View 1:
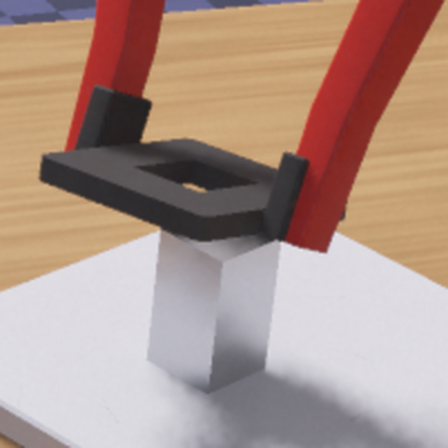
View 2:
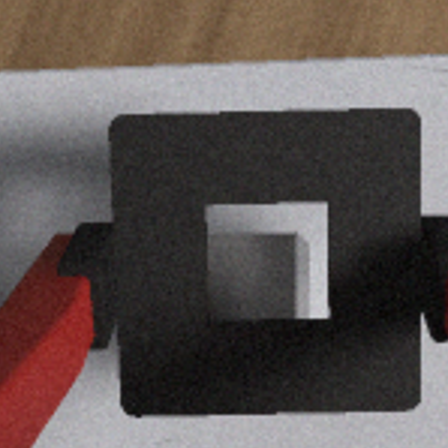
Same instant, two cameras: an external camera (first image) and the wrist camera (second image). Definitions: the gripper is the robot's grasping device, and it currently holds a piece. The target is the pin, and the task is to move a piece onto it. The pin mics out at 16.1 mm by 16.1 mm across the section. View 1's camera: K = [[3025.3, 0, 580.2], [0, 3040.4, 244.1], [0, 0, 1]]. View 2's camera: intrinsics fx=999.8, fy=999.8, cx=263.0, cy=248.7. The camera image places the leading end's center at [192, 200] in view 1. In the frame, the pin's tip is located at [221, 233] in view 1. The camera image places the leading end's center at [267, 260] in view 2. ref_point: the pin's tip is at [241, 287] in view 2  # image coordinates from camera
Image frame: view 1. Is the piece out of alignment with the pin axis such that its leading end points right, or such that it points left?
Left
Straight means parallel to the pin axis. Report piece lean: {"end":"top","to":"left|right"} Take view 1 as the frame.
{"end":"top","to":"right"}
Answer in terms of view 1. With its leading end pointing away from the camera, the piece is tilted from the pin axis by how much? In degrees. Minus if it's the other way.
-12
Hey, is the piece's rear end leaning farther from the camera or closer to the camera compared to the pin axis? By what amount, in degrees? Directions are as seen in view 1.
12° farther
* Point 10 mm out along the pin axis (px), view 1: [226, 185]
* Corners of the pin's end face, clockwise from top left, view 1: [160, 228], [219, 205], [281, 238], [223, 262]
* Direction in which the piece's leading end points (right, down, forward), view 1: [-0.18, 0.95, 0.24]
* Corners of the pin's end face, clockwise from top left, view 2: [187, 234], [295, 232], [296, 342], [188, 343]
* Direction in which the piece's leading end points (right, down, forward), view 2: [0.00, -0.14, 0.99]
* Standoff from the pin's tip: 6 mm
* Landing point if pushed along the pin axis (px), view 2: [272, 261]
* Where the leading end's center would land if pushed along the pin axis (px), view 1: [189, 229]
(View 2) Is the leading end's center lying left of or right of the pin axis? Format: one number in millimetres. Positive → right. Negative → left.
5
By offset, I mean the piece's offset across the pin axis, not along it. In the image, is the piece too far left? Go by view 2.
No
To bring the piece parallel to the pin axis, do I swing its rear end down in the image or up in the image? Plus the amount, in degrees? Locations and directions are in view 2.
11° up
